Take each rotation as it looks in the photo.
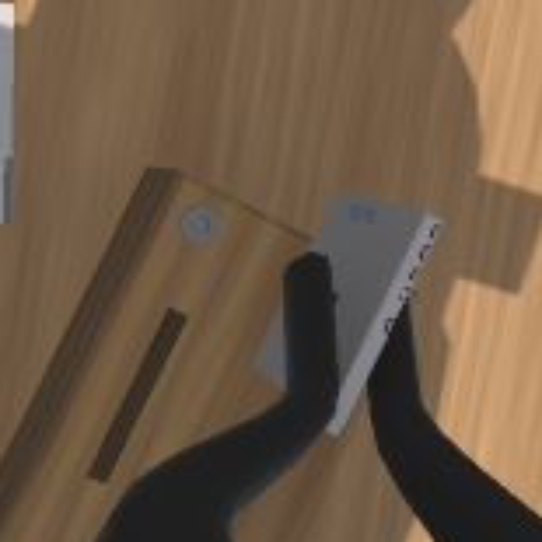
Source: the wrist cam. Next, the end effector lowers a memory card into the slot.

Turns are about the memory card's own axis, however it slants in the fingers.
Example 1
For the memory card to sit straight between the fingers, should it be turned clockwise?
No
